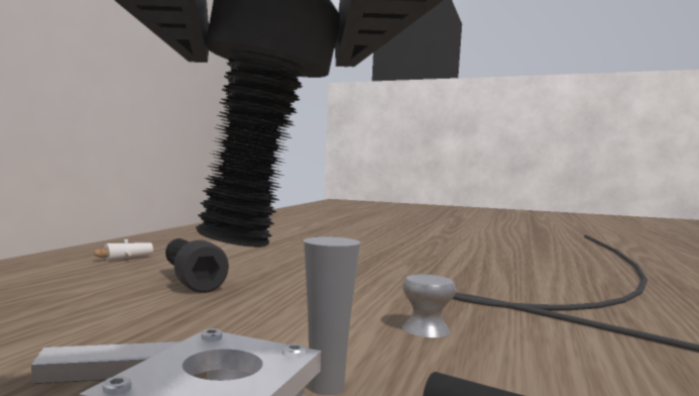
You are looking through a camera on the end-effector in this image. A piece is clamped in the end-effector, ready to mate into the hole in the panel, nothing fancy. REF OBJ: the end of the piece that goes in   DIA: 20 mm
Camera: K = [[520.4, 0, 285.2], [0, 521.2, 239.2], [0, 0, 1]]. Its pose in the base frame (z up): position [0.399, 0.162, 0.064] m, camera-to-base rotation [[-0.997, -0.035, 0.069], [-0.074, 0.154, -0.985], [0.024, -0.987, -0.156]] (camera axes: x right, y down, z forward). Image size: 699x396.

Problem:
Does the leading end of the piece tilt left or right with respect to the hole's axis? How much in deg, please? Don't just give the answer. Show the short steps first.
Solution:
Leading end at [232, 238]
50 mm back along its center line: [271, 40]
If it were straight, that would be at [234, 35]
The difference has a component of 37.1 px right
At about 4.09 px/mm, that's 37.1 / 4.09 = 9.1 mm
Its rear end leans asin(9.1 / 50) = 10° that way, so its leading end points left
Answer: 10° left

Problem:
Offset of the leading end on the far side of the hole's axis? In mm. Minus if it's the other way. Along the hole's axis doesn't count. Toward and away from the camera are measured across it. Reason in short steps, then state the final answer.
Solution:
Leading end at [232, 238], hole at [222, 363]
Gap along the axis ≈ 30.6 mm
Pushed straight in, it lands at [231, 351]
Its miss has a component of 12.5 px away from the camera
Scale that way ≈ 1.46 px/mm
Offset = 12.5 / 1.46 = 8.6 mm
Answer: 8.6

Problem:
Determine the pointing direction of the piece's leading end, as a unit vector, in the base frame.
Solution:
[0.18, 0.02, -0.98]

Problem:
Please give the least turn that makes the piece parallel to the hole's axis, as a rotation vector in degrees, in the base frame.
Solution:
[-1, 10, 0]

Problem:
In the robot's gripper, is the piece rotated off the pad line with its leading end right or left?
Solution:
left

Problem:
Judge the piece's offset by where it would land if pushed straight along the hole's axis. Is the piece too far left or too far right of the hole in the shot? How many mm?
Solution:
Right, 2.2 mm

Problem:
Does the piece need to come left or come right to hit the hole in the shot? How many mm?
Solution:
Left, 2.2 mm

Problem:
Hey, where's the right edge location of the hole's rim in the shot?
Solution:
[262, 362]

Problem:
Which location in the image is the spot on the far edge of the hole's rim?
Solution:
[223, 349]

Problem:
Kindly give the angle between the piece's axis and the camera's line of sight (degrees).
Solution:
80
